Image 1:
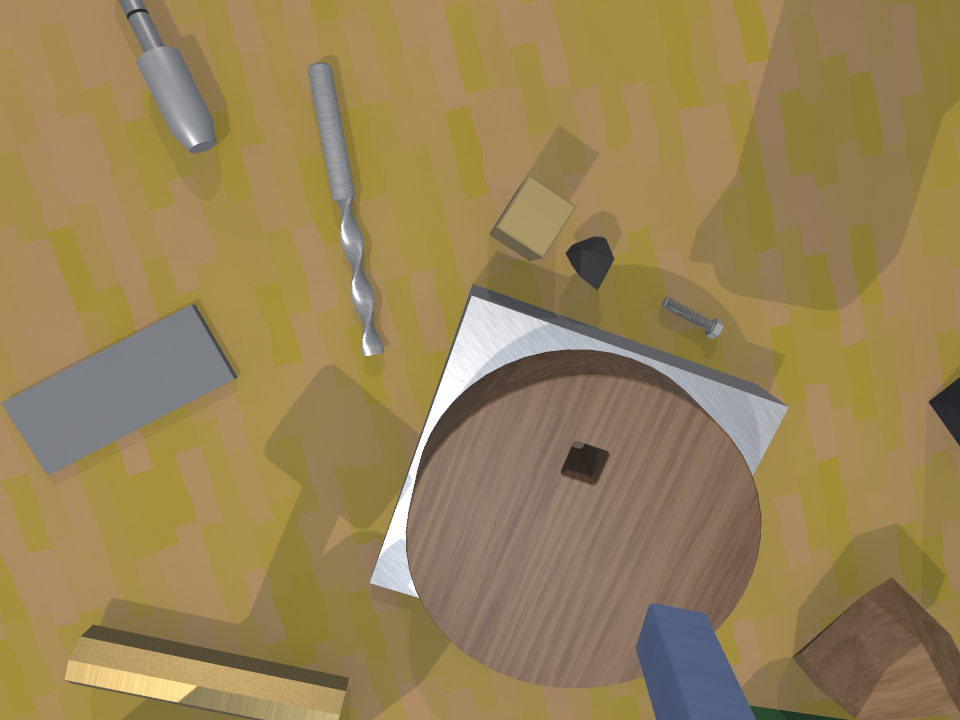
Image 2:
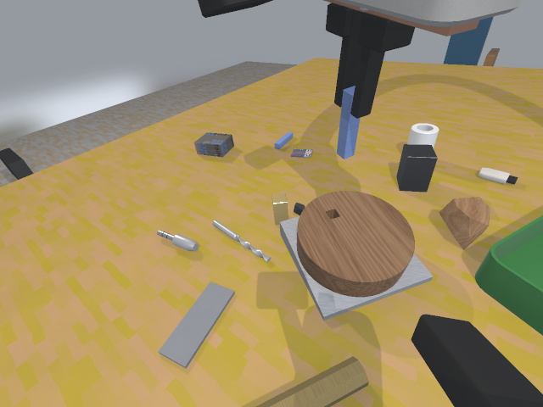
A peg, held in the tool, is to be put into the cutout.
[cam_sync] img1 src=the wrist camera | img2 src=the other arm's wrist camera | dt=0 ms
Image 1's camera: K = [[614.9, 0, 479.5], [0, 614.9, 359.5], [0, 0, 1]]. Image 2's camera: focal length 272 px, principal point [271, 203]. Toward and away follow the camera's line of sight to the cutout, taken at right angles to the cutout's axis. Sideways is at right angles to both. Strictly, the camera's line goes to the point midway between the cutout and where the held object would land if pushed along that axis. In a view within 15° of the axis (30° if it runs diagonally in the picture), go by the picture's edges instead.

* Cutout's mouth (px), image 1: [585, 463]
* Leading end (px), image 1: [671, 633]
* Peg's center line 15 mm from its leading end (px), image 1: [697, 702]
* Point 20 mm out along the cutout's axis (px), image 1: [598, 498]
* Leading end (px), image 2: [345, 153]
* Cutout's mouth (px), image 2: [332, 213]
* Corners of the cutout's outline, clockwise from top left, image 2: [325, 211], [335, 208], [340, 216], [330, 219]
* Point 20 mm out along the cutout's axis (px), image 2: [335, 199]
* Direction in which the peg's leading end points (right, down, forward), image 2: [0.09, 0.67, 0.73]
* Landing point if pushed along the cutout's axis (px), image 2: [334, 211]
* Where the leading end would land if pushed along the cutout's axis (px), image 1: [597, 460]
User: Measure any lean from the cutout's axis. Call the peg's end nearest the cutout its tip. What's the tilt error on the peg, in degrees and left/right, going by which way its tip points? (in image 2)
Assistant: 2.3° right
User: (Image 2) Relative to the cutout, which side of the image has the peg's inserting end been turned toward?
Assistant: Right
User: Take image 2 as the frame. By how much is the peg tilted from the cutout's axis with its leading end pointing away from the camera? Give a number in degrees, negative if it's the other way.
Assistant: 1.4
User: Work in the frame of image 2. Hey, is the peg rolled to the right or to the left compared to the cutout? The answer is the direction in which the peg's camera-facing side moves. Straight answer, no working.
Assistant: Right
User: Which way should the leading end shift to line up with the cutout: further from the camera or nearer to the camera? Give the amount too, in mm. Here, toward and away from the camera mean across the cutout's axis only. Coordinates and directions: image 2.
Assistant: Nearer, 3 mm
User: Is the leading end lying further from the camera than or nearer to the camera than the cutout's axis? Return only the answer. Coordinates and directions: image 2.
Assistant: Further
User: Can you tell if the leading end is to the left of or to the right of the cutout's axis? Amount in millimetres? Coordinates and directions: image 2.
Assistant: Right, 1 mm
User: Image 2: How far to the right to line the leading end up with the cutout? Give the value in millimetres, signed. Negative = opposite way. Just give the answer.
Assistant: -1
